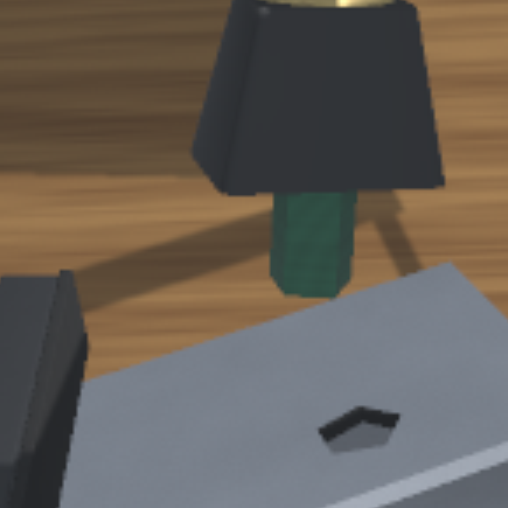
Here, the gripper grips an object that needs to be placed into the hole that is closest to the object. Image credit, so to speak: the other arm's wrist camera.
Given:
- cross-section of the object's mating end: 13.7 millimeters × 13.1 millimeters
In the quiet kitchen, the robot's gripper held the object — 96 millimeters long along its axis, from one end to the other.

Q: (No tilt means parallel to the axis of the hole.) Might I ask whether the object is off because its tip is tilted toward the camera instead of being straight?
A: Yes
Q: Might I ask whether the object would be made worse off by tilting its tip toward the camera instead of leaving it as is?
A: Yes
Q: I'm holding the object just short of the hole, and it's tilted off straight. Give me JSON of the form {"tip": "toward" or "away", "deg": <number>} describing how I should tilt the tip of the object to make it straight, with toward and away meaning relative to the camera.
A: {"tip": "away", "deg": 3.2}
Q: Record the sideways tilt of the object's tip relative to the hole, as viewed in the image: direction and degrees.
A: Left, 15.4°
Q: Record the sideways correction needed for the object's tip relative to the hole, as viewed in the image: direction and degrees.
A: Right, 15.4°
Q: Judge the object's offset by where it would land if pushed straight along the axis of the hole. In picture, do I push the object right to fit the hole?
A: Yes
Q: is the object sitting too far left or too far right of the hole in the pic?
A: too far left
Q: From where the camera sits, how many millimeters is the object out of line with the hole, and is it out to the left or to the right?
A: 2.5 mm, to the left
